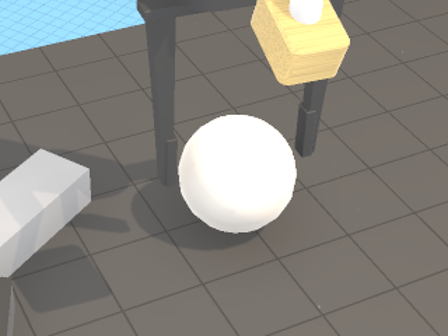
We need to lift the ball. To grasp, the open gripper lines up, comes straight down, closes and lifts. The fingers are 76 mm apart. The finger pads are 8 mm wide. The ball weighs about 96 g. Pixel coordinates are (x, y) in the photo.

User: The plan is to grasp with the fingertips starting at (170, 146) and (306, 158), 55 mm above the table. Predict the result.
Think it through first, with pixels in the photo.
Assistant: Way in: clear.
The fingers overlap it by 12 mm from their tips.
They meet a corner or a slope.
That's too steep for friction to hold.
Answer: It slips out of the fingers as they lift.
